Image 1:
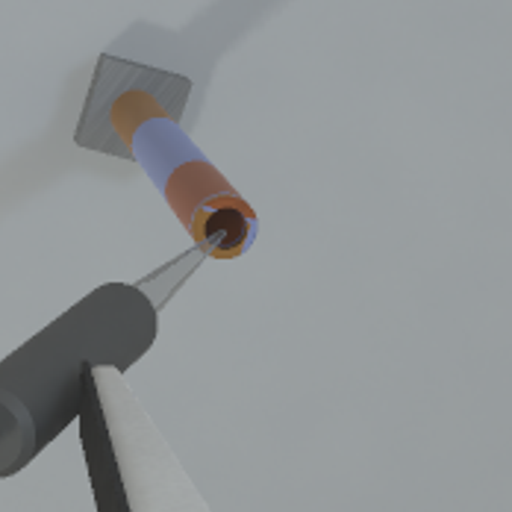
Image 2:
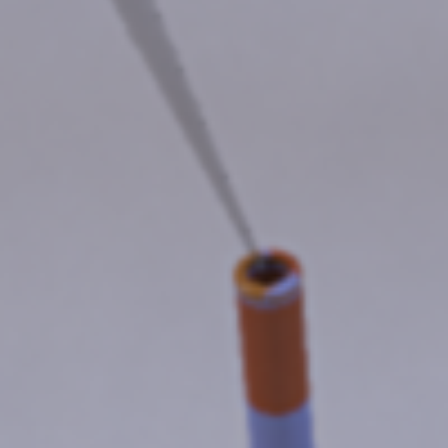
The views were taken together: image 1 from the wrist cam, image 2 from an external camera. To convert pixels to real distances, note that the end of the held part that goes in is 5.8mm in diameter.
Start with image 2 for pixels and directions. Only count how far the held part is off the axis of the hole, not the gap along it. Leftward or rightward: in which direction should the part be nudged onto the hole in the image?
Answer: Rightward

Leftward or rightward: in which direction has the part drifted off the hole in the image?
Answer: Leftward

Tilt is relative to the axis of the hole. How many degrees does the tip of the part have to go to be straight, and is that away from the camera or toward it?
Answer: 18°, away from the camera

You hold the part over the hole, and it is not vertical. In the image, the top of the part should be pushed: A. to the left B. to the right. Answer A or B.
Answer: B

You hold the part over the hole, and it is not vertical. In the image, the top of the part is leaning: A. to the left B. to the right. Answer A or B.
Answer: A
